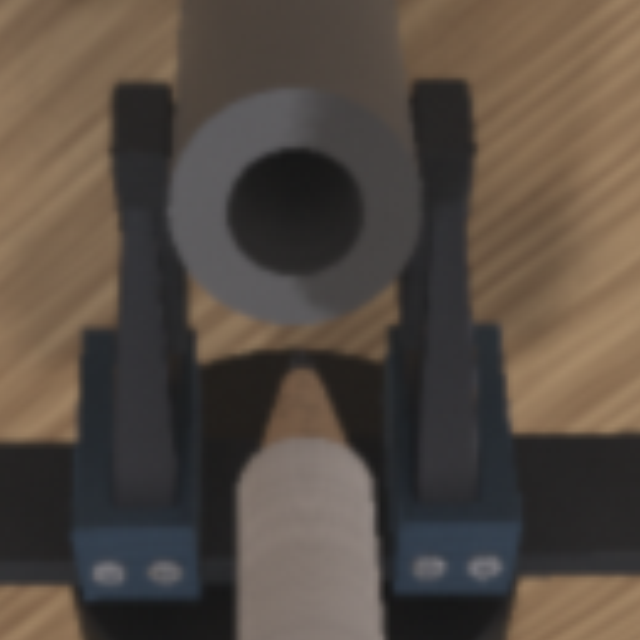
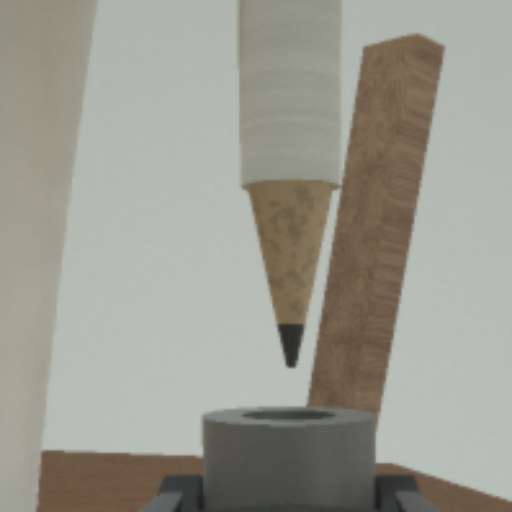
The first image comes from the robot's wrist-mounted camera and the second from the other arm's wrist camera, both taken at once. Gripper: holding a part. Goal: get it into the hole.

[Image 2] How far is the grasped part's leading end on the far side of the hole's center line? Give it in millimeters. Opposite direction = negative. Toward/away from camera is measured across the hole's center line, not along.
-12.1
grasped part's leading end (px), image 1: (300, 352)
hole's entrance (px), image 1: (295, 214)
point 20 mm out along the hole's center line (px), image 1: (299, 318)
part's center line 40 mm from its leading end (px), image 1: (308, 596)
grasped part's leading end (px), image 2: (291, 367)
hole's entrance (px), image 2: (289, 414)
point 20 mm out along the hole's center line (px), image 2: (288, 285)
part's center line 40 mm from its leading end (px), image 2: (289, 61)
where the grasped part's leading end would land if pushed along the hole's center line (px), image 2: (291, 423)
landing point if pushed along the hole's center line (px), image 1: (299, 311)
